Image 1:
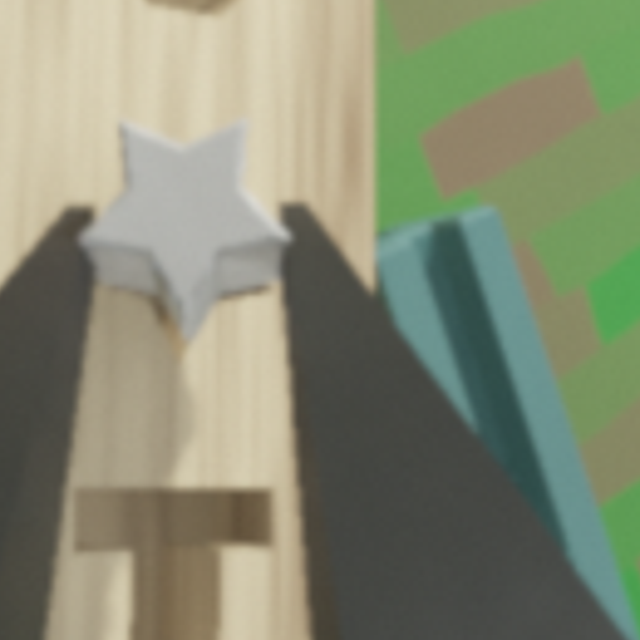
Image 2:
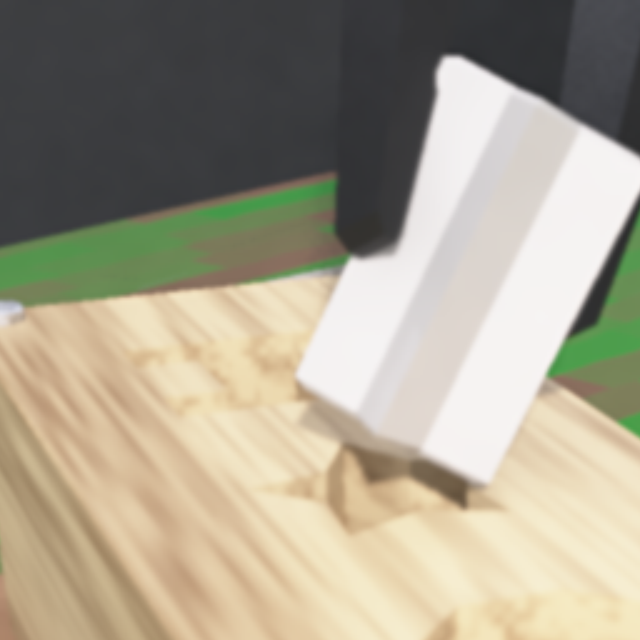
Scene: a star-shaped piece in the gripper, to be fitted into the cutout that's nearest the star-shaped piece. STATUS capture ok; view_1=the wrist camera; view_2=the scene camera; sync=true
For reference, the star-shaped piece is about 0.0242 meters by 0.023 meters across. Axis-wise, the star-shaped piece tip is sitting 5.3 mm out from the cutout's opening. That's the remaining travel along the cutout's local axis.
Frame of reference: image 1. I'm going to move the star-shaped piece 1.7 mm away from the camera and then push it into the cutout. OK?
Not yet. Tilt the star-shaped piece's tail end 8.6° down in the image and 28.3° away from the camera, pivoting on its tip. Then make that move, and guide it straight in.
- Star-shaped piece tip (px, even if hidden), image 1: [190, 254]
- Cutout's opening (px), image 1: [180, 249]
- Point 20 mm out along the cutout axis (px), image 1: [254, 233]
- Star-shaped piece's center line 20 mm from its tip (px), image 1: [186, 230]
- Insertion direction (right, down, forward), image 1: [-0.48, 0.13, 0.87]
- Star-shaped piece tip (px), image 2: [395, 434]
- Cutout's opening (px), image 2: [389, 485]
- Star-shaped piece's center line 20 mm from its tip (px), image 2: [478, 266]
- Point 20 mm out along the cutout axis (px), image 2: [384, 304]
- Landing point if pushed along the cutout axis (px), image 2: [397, 480]
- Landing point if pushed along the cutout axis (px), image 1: [171, 258]
